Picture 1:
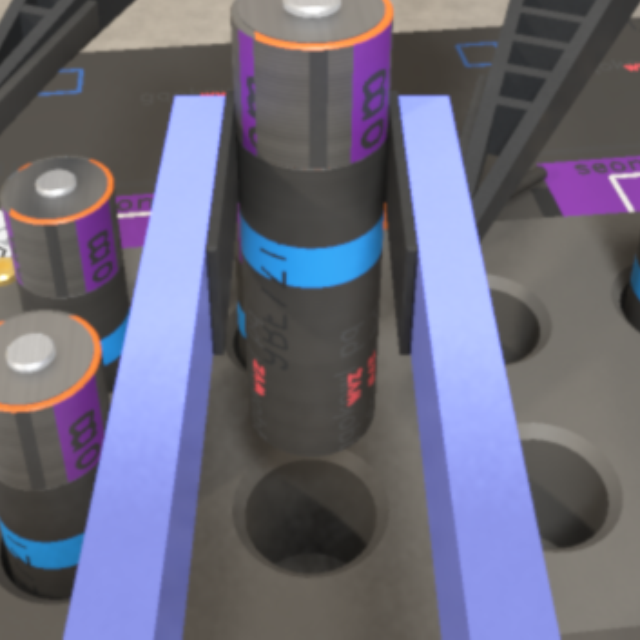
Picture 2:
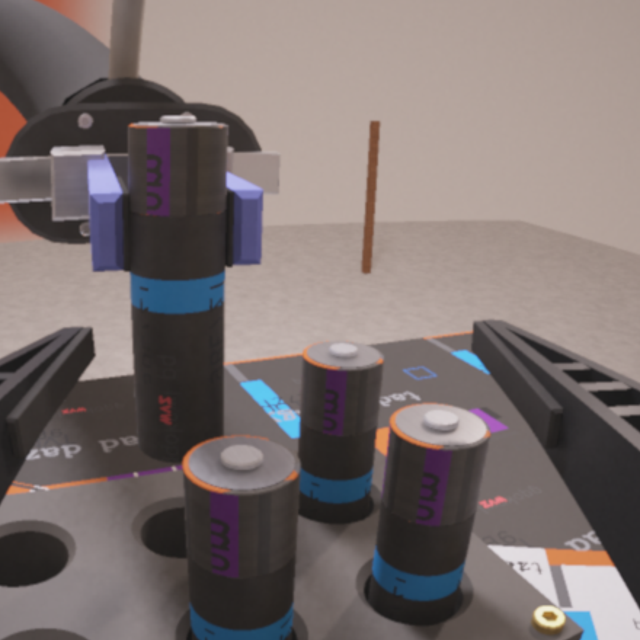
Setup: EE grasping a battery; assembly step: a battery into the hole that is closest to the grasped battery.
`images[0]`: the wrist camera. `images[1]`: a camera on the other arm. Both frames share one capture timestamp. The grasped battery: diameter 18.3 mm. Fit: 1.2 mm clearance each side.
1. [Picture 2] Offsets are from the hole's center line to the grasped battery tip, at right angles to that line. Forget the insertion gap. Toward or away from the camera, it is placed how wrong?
Too much toward the camera

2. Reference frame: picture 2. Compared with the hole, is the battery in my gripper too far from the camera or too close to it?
It's too close to the camera.

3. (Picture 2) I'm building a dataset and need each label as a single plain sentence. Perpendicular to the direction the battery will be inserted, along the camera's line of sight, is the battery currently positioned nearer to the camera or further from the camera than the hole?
It is positioned nearer to the camera.
